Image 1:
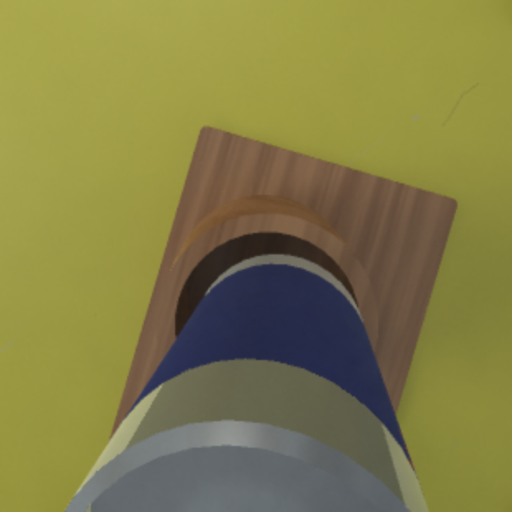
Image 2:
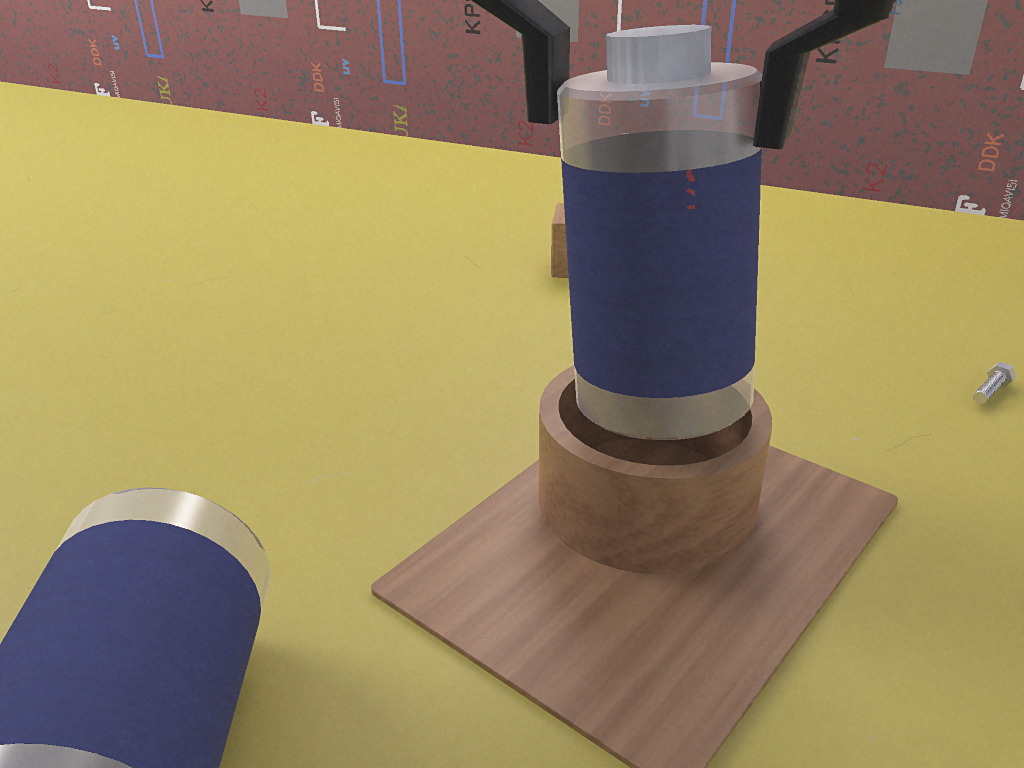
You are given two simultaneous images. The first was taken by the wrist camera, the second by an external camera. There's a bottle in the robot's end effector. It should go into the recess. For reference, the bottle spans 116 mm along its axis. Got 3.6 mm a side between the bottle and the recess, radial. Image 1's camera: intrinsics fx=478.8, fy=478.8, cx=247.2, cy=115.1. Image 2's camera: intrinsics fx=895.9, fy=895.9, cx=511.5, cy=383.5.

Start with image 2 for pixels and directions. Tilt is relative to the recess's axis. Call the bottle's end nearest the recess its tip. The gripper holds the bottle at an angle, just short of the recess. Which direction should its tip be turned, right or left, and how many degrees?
Left, 5 degrees

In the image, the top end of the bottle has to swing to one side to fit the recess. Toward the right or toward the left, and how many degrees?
Toward the right, 5°

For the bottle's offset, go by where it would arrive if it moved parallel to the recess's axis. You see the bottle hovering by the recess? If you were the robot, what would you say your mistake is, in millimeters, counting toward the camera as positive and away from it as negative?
+3.3 mm

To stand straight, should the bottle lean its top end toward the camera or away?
toward

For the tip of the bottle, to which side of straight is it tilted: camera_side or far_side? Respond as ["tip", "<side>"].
["tip", "camera_side"]

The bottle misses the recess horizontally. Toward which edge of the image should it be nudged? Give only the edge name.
left
